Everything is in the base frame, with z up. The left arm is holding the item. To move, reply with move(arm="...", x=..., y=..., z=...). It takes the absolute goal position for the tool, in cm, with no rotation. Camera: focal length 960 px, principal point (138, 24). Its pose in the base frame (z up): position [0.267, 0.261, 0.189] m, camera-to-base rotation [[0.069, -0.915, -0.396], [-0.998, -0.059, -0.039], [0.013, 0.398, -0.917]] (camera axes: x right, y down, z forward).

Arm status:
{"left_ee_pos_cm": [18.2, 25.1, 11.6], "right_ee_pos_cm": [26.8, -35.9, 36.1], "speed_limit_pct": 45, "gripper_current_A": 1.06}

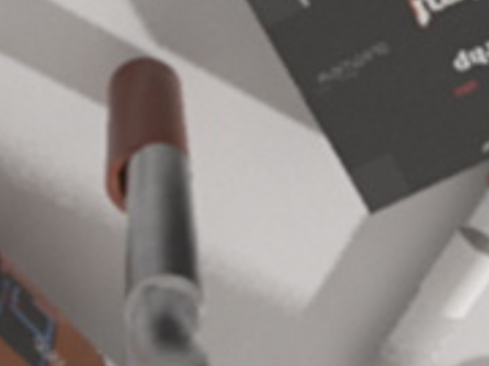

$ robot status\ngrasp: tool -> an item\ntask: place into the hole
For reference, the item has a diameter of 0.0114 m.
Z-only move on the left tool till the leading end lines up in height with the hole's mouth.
move(arm="left", x=18.2, y=25.1, z=11.2)

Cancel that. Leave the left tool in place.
move(arm="left", x=18.2, y=25.1, z=11.6)
